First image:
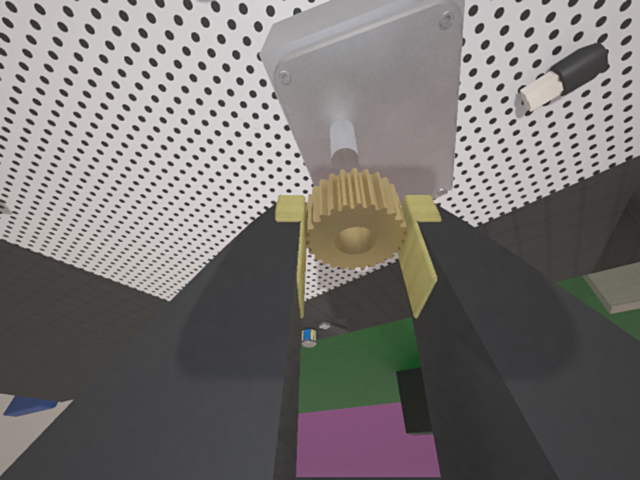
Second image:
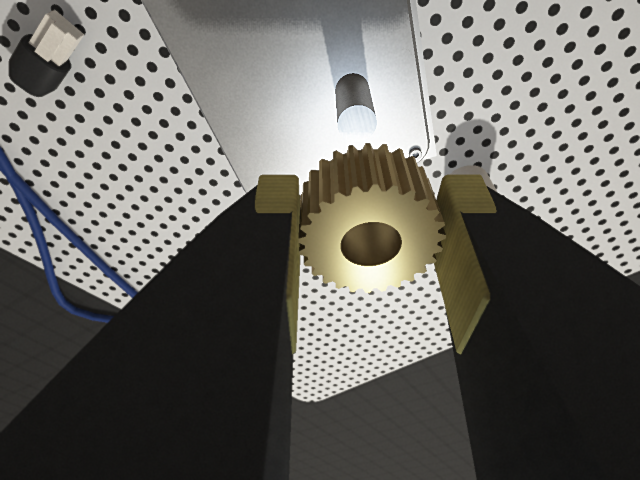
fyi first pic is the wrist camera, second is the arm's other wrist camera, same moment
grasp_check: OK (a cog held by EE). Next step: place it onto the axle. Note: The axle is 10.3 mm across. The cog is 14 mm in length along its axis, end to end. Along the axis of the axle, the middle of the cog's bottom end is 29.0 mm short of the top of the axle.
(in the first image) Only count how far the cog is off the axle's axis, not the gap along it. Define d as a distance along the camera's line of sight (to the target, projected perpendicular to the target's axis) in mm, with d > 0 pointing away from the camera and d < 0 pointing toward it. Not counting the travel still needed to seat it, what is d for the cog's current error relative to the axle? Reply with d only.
-2.9

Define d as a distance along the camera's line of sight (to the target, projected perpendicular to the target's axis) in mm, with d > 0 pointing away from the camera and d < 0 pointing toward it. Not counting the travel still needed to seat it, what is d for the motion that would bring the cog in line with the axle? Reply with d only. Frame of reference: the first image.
2.9
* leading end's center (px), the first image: (351, 206)
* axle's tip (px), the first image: (344, 160)
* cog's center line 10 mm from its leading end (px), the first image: (354, 230)
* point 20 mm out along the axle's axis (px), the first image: (348, 194)
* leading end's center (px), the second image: (364, 200)
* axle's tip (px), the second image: (357, 124)
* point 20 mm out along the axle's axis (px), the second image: (363, 165)
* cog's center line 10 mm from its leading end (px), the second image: (369, 231)
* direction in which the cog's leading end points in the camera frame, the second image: [0.00, -0.68, 0.74]
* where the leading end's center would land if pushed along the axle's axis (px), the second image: (355, 134)
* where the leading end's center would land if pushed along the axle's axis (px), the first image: (345, 153)
